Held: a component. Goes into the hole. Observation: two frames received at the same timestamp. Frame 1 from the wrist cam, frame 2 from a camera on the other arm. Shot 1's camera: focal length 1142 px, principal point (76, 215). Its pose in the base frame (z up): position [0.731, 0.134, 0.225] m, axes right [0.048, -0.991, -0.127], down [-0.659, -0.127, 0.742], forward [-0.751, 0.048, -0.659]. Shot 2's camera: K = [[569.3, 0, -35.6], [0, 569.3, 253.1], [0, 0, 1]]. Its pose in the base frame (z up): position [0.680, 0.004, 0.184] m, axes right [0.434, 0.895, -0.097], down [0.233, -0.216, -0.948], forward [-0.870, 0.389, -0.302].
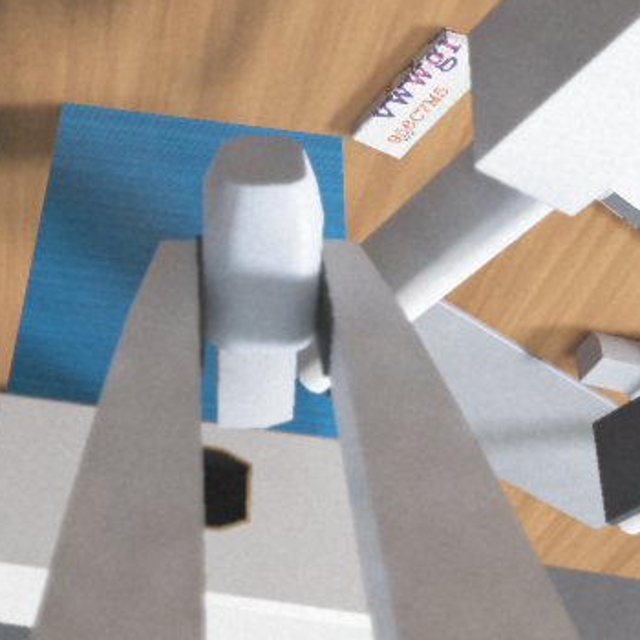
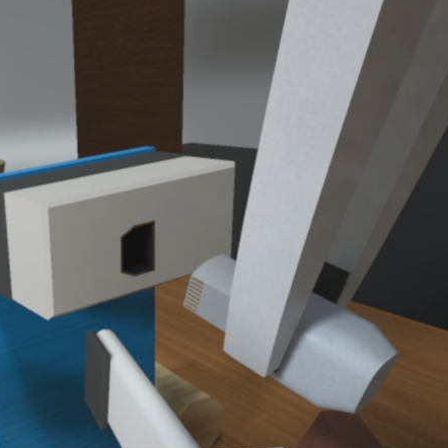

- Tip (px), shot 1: (252, 398)
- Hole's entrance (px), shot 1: (213, 487)
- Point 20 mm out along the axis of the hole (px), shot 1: (230, 426)
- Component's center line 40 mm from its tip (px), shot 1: (262, 173)
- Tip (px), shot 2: (200, 282)
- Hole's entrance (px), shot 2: (137, 250)
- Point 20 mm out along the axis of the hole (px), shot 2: (190, 267)
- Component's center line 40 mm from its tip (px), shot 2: (365, 377)
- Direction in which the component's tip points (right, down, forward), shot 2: [-0.56, -0.45, 0.70]
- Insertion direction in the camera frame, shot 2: [-0.43, -0.23, 0.87]
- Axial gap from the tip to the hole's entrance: 26 mm
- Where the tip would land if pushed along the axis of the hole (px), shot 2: (131, 258)
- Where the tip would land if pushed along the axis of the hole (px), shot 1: (228, 479)
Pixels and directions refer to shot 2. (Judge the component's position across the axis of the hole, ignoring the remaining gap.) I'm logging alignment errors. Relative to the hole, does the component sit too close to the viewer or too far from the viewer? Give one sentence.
It sits too close to the viewer.
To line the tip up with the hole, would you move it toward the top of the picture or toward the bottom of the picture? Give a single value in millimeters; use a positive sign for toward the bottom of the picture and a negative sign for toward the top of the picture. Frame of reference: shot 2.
-3
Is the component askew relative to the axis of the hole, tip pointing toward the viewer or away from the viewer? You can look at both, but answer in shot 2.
Toward
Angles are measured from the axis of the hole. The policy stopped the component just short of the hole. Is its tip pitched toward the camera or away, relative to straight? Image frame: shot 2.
Its tip is pitched toward the camera.
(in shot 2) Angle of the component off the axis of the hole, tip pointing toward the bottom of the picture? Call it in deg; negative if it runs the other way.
-11
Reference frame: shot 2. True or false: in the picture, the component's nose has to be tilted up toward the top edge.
False
